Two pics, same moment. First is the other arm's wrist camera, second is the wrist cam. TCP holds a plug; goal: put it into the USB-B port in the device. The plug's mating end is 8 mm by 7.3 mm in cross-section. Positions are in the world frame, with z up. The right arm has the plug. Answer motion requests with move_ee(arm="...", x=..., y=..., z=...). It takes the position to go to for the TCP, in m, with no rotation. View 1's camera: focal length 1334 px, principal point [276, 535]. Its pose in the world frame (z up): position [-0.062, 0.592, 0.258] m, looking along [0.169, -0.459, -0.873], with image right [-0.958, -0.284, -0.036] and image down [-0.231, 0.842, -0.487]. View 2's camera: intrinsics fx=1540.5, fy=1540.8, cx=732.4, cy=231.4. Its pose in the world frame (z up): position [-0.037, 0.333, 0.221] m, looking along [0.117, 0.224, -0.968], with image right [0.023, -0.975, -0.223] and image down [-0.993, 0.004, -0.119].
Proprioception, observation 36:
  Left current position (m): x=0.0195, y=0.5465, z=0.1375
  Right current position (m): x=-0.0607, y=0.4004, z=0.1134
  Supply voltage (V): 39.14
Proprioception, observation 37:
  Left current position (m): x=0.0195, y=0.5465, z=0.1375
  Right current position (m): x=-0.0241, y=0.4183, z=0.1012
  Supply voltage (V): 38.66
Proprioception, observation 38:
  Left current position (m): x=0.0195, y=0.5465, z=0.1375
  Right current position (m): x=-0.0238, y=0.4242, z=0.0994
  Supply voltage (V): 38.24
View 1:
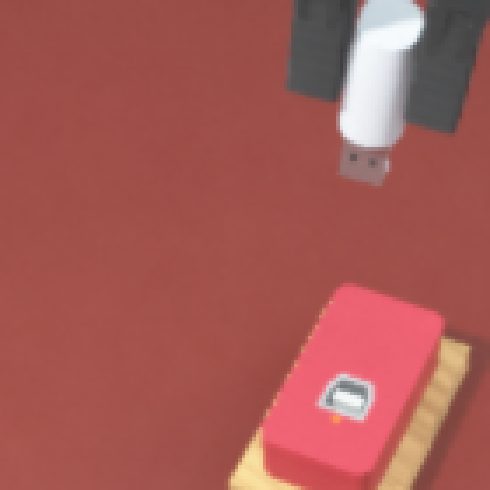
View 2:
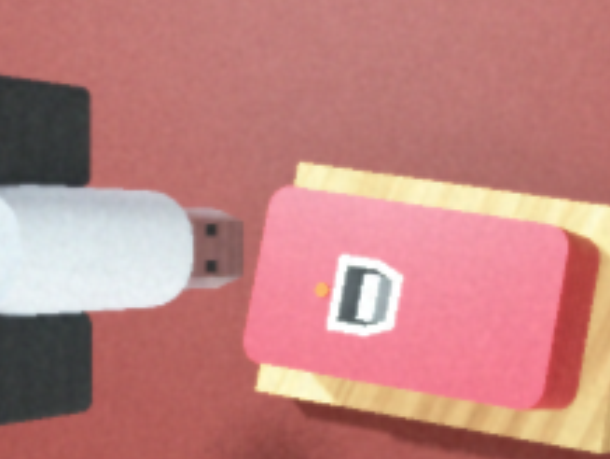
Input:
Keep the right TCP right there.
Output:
move_ee(arm="right", x=-0.0238, y=0.4242, z=0.0994)

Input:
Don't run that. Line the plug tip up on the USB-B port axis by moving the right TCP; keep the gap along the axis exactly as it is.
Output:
move_ee(arm="right", x=-0.0244, y=0.4351, z=0.0994)
